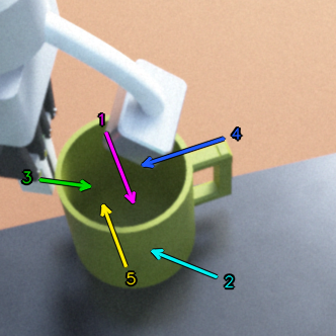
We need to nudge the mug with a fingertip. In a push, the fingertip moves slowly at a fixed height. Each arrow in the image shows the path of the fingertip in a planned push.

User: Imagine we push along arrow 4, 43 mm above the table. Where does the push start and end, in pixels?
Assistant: From (223, 138) to (143, 164)

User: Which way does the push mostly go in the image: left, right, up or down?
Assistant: left

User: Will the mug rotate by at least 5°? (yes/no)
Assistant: yes
